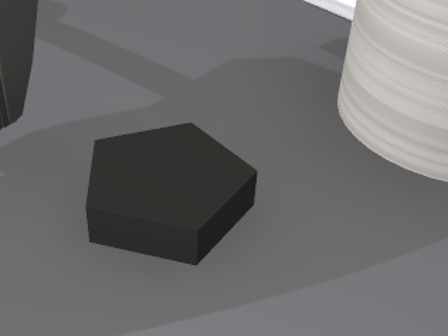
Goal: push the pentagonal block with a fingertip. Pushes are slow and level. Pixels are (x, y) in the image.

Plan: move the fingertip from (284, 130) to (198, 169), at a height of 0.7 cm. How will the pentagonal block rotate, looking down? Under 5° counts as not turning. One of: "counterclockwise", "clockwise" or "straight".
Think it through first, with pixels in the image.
In the image, it goes mostly left.
The center of mass is at (165, 188).
The push's line passes through the center of mass.
Pushing left, through the center of mass, slides it with almost no turn.
Answer: straight
